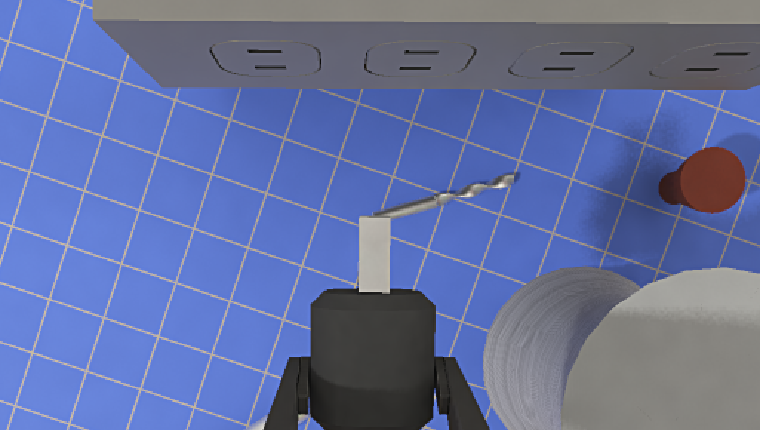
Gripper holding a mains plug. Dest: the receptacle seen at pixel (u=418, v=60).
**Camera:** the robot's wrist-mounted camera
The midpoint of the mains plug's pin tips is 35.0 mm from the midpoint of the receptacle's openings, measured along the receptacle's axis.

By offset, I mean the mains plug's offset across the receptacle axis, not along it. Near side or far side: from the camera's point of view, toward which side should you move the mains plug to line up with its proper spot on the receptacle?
Far side
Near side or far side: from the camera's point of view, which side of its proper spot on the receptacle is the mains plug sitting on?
Near side
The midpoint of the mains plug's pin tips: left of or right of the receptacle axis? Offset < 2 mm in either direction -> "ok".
Left
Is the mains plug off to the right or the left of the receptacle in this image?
The left
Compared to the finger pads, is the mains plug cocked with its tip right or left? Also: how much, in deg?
0°
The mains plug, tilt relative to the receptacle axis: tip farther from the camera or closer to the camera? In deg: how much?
2° closer
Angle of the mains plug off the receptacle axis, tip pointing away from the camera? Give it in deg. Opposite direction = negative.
-2
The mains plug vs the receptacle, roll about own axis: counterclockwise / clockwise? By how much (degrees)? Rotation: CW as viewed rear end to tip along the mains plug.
1° counterclockwise
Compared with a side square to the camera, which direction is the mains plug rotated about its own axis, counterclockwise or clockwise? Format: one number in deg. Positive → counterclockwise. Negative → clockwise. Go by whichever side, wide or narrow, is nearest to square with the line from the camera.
-2
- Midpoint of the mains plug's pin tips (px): (373, 216)
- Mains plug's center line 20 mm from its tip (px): (372, 309)
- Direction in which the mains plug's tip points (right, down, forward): [0.01, -0.99, -0.10]
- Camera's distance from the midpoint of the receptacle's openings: 17.0 cm
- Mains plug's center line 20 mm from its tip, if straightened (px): (373, 310)
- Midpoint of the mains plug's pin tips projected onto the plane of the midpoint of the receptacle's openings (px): (374, 48)
